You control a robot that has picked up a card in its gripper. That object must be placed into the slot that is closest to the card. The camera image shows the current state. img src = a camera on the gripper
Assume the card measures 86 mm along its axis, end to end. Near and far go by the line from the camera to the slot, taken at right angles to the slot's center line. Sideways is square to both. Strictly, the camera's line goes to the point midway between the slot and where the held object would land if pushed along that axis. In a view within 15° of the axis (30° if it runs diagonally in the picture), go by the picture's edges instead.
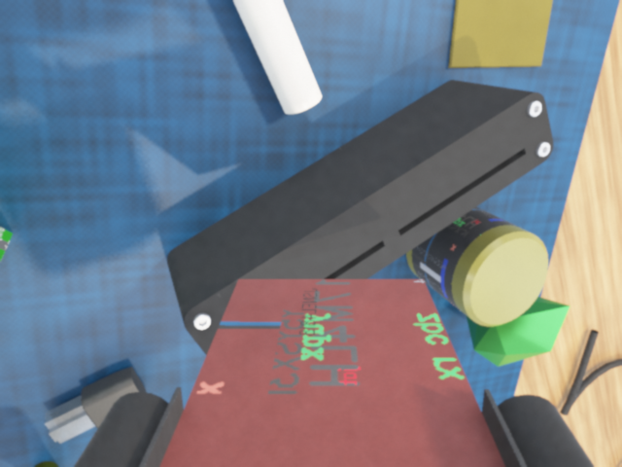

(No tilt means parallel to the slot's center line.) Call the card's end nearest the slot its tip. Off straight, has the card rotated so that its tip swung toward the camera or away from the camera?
Away from the camera
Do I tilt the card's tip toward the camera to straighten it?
Yes.
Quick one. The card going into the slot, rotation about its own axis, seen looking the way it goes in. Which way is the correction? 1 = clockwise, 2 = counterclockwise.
2
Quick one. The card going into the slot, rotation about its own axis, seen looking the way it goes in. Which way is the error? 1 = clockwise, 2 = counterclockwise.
1
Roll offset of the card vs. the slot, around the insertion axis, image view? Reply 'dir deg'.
cw 26
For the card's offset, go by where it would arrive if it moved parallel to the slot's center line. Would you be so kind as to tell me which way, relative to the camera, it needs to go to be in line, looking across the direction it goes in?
Away from the camera
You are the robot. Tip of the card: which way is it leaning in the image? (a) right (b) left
a
